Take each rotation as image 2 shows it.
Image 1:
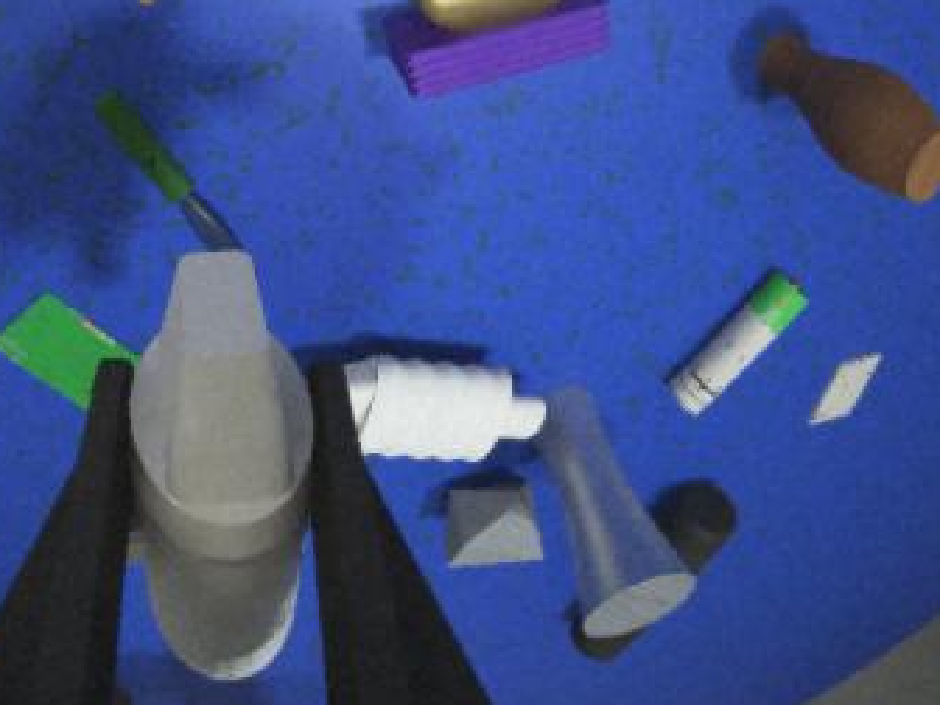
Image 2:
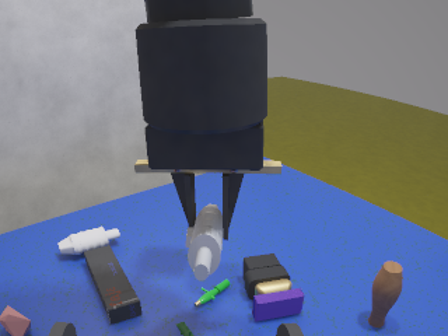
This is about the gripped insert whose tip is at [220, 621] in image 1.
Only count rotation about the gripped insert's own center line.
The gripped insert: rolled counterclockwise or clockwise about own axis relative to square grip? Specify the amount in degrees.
6 deg clockwise
